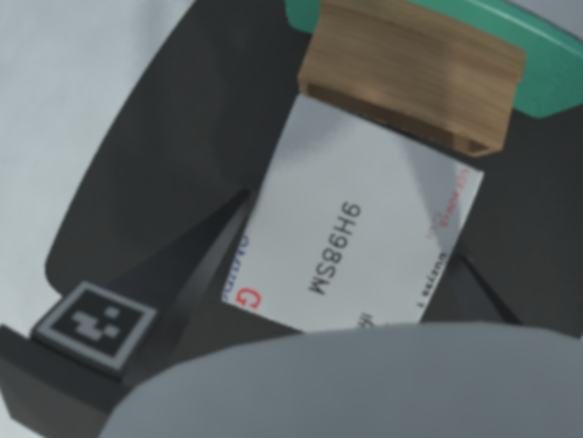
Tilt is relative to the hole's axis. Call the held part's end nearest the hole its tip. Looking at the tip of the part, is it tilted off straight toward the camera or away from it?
Toward
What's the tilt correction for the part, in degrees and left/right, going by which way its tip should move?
4° left
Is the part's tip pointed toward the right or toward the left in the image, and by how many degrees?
Toward the right, 4°
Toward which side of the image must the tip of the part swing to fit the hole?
Left
